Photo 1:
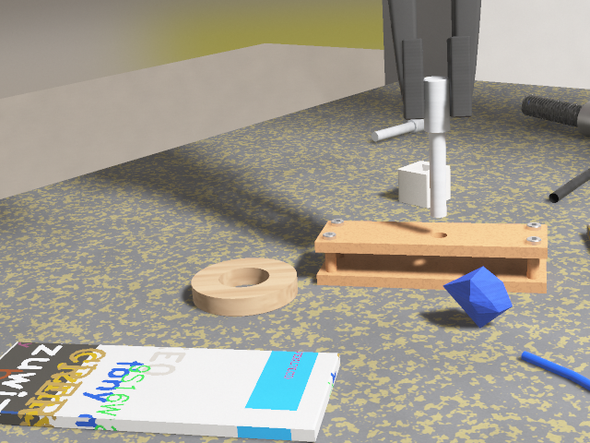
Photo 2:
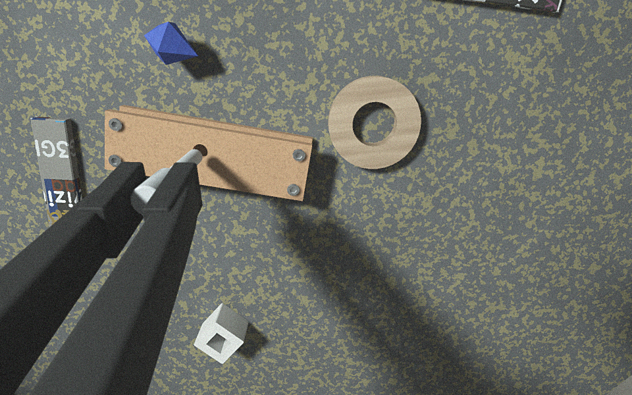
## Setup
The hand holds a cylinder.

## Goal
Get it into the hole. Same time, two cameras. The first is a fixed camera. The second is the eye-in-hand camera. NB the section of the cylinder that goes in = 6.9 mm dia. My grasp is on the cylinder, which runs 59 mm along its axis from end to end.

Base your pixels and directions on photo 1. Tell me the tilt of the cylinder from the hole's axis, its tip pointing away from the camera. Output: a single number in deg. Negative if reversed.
-0.3
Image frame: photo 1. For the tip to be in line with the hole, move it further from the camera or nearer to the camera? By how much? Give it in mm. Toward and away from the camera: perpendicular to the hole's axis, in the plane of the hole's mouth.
0 mm
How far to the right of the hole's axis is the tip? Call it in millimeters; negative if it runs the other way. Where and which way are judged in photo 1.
0
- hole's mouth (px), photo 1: [438, 235]
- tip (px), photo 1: [438, 215]
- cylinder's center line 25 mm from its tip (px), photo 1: [437, 158]
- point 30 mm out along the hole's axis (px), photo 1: [437, 168]
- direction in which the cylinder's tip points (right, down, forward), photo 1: [0.07, 0.95, 0.32]
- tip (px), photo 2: [195, 156]
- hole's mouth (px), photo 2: [200, 151]
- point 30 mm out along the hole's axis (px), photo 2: [181, 168]
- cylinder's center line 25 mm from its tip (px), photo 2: [178, 172]
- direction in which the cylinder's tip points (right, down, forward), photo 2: [0.00, -0.34, 0.94]
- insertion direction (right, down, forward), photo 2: [0.00, -0.34, 0.94]
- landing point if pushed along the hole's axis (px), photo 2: [200, 151]
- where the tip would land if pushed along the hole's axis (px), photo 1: [438, 235]
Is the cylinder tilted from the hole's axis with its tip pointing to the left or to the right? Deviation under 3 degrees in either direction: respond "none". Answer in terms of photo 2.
none
